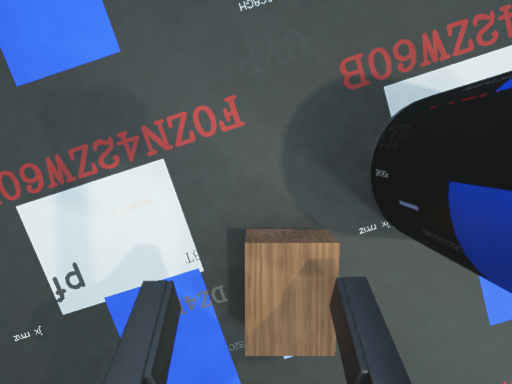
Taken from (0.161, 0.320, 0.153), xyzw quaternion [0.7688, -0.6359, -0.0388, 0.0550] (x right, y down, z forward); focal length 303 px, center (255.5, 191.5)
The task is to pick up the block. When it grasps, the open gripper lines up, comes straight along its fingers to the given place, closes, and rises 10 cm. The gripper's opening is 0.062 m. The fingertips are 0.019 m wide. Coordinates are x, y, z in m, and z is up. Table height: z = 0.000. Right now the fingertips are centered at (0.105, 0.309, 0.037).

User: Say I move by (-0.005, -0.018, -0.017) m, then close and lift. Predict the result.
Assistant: It's held firmly, and lifts cleanly.

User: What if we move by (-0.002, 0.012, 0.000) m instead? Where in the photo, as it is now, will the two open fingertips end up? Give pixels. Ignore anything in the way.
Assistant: (147, 293) and (301, 291)

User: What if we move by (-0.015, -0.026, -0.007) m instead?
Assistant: (235, 329) and (377, 327)

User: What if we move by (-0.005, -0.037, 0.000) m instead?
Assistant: (265, 320) and (417, 318)

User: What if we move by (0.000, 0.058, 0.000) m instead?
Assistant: (32, 269) and (189, 266)

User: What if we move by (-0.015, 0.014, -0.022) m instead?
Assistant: (155, 297) and (284, 294)
